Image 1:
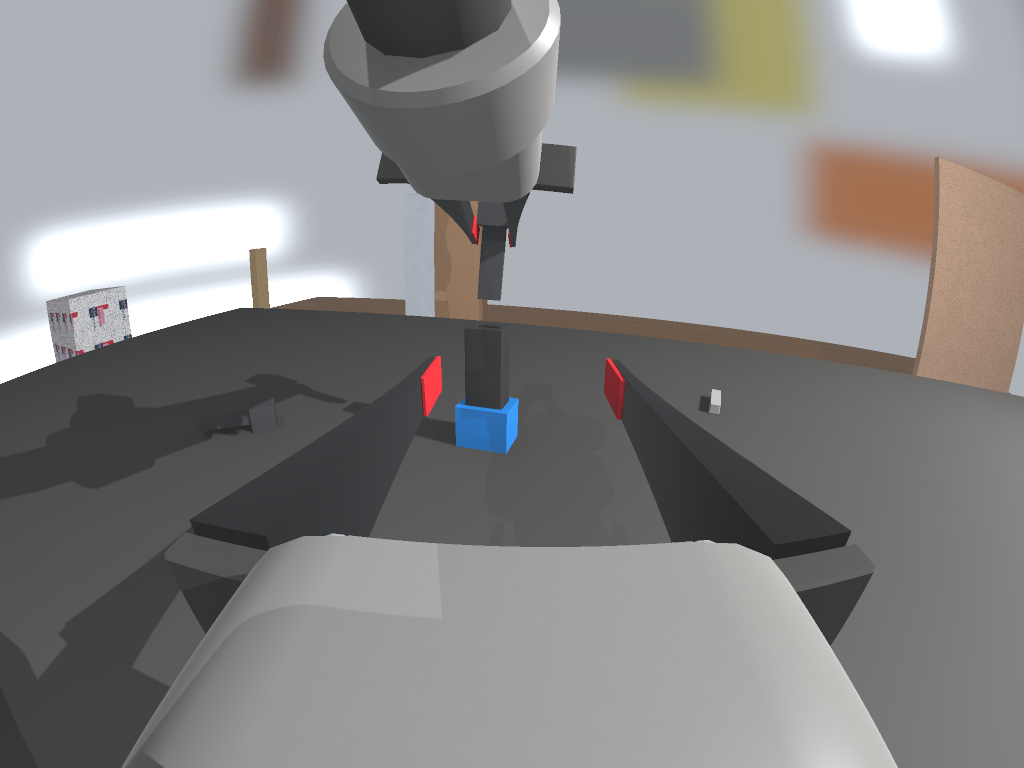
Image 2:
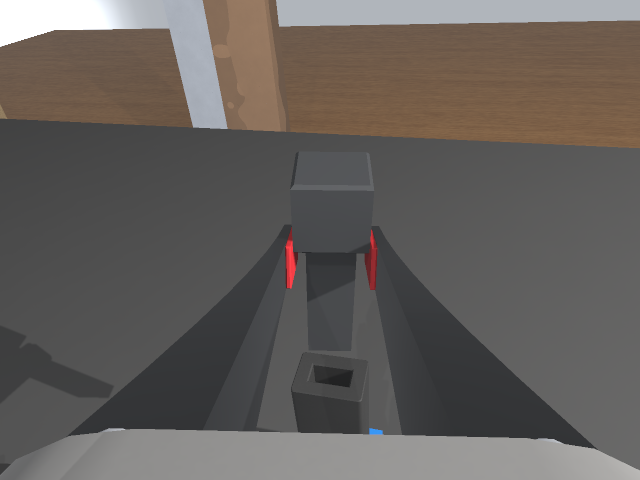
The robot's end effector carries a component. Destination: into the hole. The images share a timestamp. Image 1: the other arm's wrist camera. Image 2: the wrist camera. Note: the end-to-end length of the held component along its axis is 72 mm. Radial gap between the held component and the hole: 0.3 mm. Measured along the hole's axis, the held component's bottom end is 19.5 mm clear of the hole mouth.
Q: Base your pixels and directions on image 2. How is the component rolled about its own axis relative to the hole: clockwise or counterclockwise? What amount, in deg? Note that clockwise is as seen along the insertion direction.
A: 11.5° counterclockwise
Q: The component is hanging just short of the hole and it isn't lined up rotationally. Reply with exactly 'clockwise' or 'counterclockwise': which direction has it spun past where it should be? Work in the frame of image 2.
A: counterclockwise
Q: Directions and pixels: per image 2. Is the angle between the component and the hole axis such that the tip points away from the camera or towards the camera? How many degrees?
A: 1.0° away
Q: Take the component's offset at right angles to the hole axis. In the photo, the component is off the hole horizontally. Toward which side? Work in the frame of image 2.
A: The right side
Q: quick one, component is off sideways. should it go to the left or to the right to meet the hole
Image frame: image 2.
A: to the left
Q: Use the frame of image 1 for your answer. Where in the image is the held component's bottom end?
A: (489, 299)
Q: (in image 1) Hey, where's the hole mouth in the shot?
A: (487, 326)
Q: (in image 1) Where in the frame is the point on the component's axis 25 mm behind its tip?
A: (491, 263)
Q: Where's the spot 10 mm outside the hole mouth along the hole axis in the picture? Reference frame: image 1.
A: (487, 312)
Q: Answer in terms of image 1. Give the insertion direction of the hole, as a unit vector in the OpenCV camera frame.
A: [-0.02, 0.95, 0.32]
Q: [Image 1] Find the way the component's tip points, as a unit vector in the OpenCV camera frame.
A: [-0.09, 0.94, 0.34]
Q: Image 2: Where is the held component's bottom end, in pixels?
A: (329, 342)
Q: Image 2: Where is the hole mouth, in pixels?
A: (330, 374)
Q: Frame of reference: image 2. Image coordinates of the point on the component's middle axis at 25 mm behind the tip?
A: (330, 293)
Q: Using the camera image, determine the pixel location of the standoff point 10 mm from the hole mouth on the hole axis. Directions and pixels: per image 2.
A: (329, 358)
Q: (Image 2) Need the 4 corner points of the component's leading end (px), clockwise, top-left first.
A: (309, 334), (350, 335), (351, 351), (308, 350)
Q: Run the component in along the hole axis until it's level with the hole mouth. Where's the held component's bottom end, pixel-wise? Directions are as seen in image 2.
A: (332, 376)
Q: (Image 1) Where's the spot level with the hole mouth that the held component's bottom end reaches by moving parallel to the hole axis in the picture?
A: (488, 326)
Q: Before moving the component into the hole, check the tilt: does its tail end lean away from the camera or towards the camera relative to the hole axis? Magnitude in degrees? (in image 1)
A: 1.1° towards
